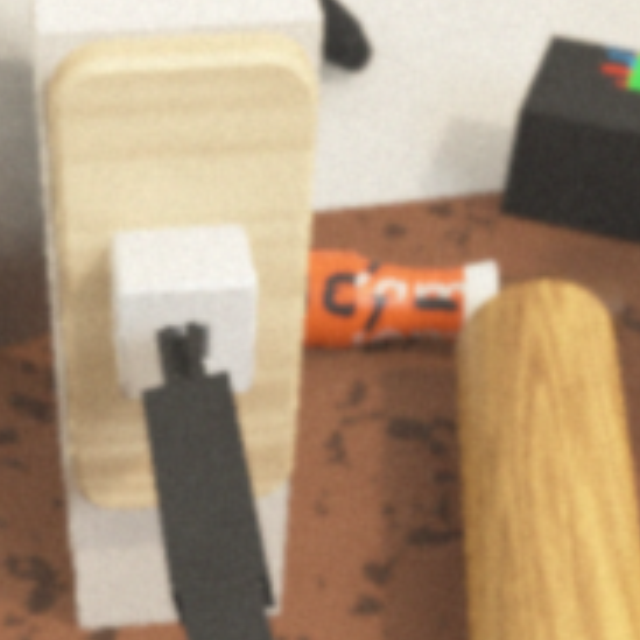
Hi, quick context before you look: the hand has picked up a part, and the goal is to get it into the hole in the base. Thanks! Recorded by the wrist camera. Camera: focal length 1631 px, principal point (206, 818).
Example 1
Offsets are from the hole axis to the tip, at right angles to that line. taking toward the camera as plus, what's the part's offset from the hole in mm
+3.8 mm

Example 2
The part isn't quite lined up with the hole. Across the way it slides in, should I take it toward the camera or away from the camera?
away

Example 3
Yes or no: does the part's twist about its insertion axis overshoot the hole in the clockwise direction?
No

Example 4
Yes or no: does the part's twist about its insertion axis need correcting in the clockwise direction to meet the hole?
Yes
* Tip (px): (179, 341)
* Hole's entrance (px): (187, 344)
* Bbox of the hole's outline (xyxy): [164, 324, 210, 363]
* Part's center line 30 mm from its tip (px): (216, 555)
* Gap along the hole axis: 4.1 mm
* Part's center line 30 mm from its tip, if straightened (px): (216, 555)
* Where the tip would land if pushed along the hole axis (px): (174, 315)
